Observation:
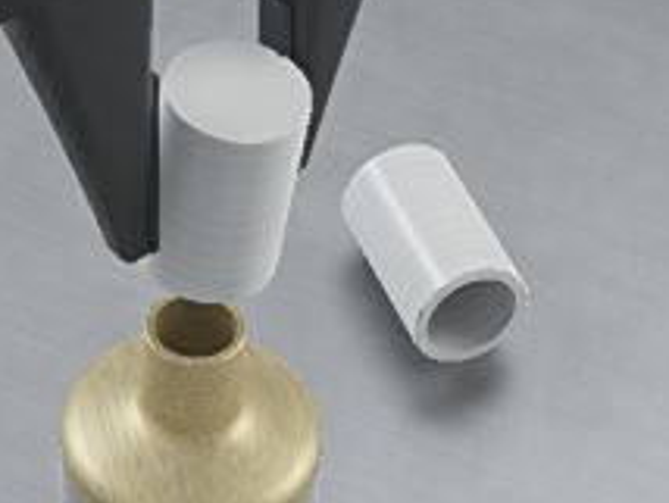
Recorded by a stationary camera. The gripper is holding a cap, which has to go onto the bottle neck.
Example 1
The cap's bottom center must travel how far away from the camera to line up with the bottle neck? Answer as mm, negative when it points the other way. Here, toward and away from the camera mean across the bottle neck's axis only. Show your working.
Bottom at (206, 250), bottle neck at (195, 326)
Gap along the axis ≈ 11.1 mm
Pushed straight on, it lands at (203, 310)
Its miss has a component of 15.8 px further from the camera
Scale that way ≈ 5.46 px/mm
Offset = 15.8 / 5.46 = 2.9 mm
Answer: -2.9

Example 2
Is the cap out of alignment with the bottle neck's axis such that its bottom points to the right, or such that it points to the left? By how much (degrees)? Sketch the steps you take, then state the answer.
Bottom at (206, 250)
20 mm back along its center line: (227, 141)
If it were straight, that would be at (210, 138)
The difference has a component of 17.1 px to the right
At about 7.71 px/mm, that's 17.1 / 7.71 = 2.2 mm
Its back end leans asin(2.2 / 20) = 6° that way, so its bottom points to the left
Answer: left, 6 deg
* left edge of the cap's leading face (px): (135, 241)
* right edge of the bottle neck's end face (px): (246, 328)
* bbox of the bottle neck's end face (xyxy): [143, 288, 246, 364]
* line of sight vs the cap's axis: 45 deg
